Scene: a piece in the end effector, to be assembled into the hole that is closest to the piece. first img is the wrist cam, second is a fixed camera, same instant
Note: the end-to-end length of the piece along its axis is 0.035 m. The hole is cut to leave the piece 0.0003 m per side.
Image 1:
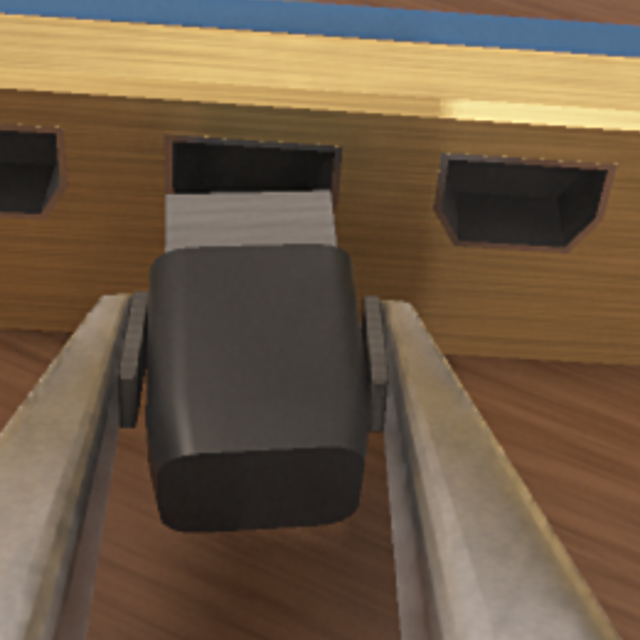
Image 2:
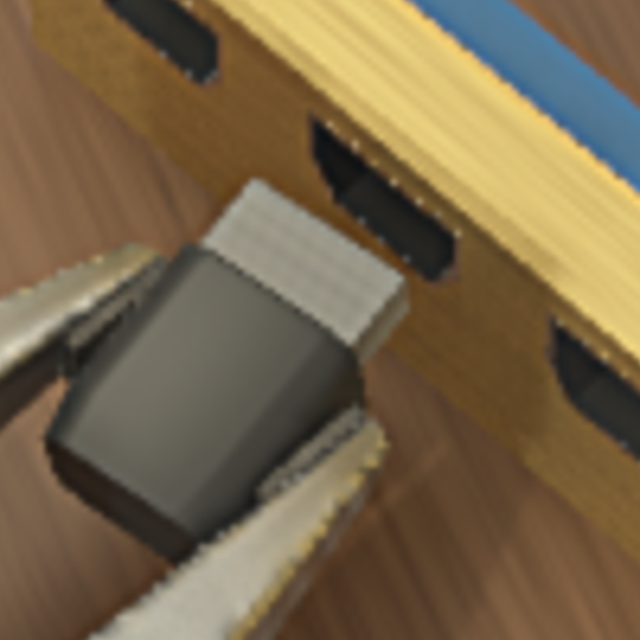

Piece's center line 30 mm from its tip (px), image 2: (158, 472)
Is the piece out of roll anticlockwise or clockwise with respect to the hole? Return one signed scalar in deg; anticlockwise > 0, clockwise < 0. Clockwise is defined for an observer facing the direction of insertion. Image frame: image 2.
0.0
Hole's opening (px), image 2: (383, 209)
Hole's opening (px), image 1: (252, 188)
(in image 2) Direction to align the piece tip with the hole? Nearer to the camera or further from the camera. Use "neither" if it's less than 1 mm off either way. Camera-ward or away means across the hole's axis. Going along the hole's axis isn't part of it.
neither
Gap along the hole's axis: 7.3 mm
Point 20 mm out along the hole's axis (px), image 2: (248, 331)
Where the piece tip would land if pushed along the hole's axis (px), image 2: (383, 209)
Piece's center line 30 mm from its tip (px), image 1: (258, 445)
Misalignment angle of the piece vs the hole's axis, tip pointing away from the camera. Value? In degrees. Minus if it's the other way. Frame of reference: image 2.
-2.8
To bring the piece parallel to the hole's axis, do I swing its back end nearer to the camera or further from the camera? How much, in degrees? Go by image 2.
Nearer, 2.8°
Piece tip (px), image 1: (247, 227)
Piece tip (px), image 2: (334, 253)
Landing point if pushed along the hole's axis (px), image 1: (252, 187)
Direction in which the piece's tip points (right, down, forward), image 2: [0.60, -0.77, 0.22]
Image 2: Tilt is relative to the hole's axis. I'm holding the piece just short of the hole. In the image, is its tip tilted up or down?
Up
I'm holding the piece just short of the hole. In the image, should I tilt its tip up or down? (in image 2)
Down
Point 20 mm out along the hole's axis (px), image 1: (237, 305)
